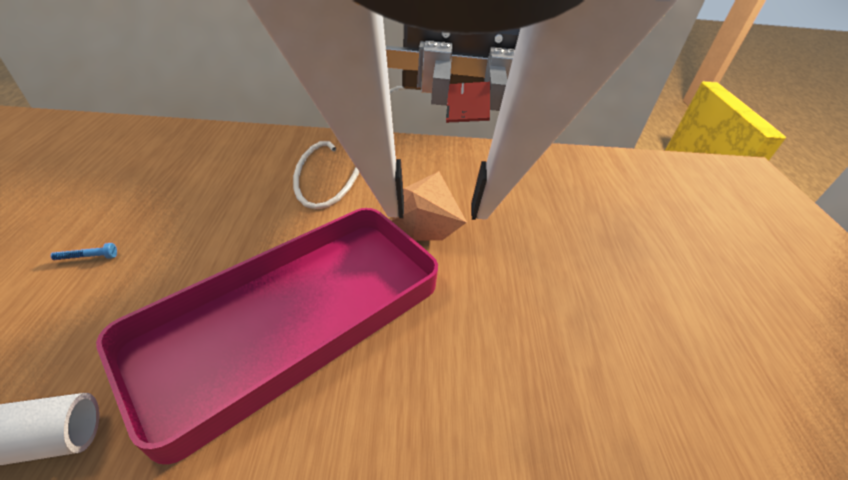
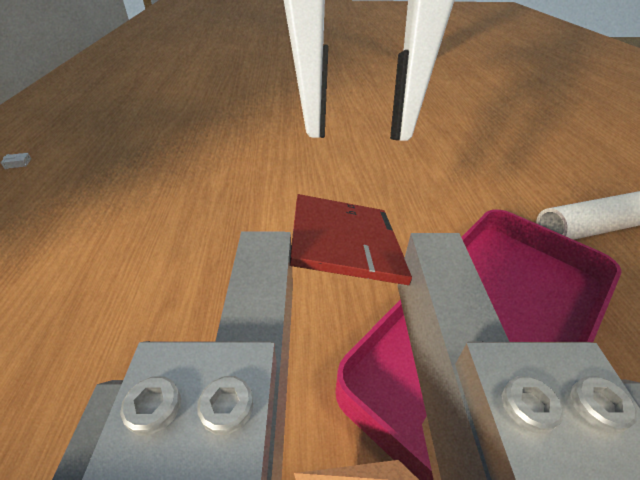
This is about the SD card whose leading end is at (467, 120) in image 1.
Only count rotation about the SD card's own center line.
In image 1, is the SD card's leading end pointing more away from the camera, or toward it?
Toward
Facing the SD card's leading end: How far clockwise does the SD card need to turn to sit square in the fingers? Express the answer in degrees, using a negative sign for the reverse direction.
+11
